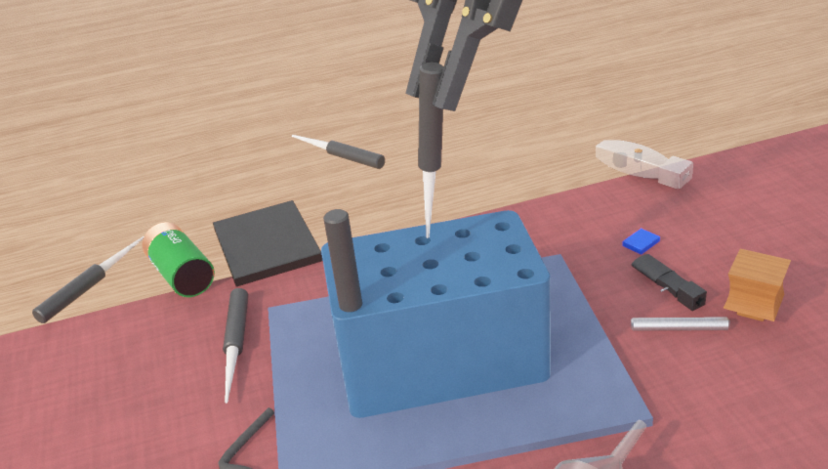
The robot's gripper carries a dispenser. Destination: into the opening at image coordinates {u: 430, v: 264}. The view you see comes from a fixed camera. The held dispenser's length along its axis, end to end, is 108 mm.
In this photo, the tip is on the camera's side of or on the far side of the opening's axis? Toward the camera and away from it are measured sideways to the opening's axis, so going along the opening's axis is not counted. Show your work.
Tip at (427, 237), opening at (430, 264)
Gap along the axis ≈ 10.4 mm
Pushed straight in, it lands at (429, 251)
Its miss has a component of 12.7 px away from the camera
Scale that way ≈ 1.0 px/mm
Offset = 12.7 / 1.0 = 12.7 mm
So: Far side
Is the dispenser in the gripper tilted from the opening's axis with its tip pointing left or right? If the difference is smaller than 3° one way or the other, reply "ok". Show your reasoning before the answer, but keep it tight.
Tip at (427, 237)
50 mm back along its center line: (429, 164)
If it were straight, that would be at (420, 163)
The difference has a component of 9.2 px right
At about 1.8 px/mm, that's 9.2 / 1.8 = 5.1 mm
Its back end leans asin(5.1 / 50) = 6° that way, so its tip points left
So: Left
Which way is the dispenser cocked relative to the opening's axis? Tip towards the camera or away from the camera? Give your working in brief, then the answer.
Tip at (427, 237)
50 mm back along its center line: (429, 164)
If it were straight, that would be at (420, 163)
The difference has a component of 1.3 px towards the camera
At about 0.9 px/mm, that's 1.3 / 0.9 = 1.4 mm
Its back end leans asin(1.4 / 50) = 2° that way, so its tip points away from the camera
So: Away
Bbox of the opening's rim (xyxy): [422, 259, 438, 269]
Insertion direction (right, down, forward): [0.09, 0.82, 0.56]
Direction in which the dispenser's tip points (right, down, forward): [-0.01, 0.81, 0.58]
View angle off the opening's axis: 54°
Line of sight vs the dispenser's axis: 54°
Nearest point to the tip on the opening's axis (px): (429, 249)
